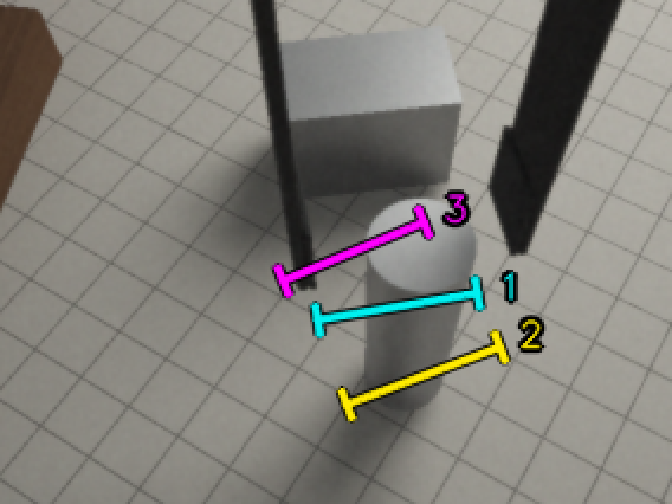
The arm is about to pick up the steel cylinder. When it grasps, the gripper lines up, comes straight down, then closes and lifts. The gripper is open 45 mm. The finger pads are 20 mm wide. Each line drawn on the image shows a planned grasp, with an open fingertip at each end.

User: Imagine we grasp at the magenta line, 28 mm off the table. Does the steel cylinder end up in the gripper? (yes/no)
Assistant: no
